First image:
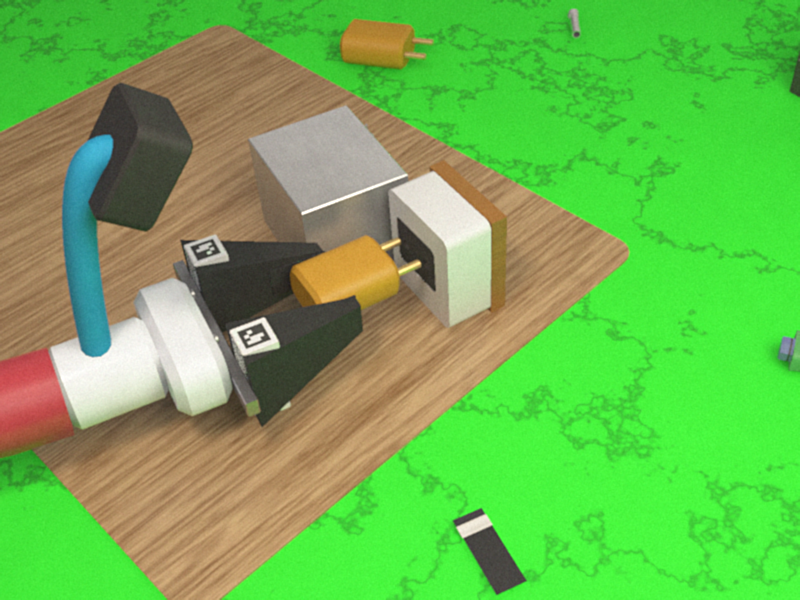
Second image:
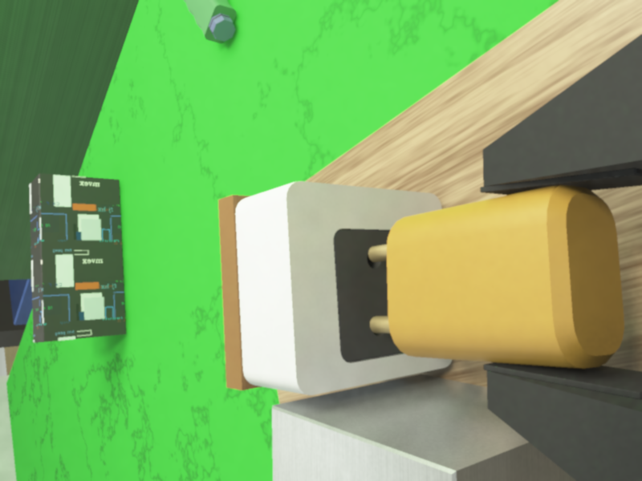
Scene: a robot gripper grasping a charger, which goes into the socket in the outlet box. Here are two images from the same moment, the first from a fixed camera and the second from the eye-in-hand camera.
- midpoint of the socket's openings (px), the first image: (416, 254)
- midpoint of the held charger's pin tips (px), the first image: (409, 251)
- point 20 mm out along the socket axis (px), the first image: (383, 269)
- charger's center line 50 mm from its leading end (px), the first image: (324, 289)
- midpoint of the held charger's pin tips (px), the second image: (373, 289)
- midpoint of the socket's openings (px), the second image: (376, 292)
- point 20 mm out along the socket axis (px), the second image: (430, 290)
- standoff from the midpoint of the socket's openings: 5 mm
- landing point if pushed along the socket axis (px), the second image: (362, 289)
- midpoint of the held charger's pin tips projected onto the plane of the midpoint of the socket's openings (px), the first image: (416, 248)

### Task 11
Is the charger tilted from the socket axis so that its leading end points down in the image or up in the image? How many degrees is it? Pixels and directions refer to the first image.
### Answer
down, 1 deg

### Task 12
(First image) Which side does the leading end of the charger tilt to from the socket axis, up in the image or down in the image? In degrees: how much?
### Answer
down, 1 deg

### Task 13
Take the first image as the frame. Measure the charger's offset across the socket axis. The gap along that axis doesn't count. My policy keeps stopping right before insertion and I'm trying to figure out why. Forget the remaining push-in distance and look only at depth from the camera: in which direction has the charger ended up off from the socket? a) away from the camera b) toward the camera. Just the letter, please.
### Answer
b

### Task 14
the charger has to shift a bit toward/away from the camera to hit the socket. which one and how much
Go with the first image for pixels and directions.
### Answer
away, 5 mm

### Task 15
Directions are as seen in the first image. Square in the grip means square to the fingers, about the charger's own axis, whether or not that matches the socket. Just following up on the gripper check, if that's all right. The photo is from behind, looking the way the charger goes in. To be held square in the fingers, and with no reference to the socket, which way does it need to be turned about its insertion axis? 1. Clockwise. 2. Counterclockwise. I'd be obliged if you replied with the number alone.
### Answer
2

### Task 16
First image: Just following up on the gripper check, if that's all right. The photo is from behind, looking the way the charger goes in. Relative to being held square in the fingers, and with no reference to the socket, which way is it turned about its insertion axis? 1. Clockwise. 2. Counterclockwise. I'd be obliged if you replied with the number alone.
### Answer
1

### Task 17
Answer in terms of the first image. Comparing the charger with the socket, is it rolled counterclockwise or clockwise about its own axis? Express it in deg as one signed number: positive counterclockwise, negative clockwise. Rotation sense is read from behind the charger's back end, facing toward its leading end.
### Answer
-4

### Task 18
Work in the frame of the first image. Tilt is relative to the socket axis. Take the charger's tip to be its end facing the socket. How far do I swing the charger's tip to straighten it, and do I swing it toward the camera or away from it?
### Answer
2°, toward the camera

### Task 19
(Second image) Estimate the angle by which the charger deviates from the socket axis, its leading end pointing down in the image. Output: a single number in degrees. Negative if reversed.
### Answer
0

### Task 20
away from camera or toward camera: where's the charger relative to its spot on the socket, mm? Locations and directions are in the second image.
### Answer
toward camera, 5 mm

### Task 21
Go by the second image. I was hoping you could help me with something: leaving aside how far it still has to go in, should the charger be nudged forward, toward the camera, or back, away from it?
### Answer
back
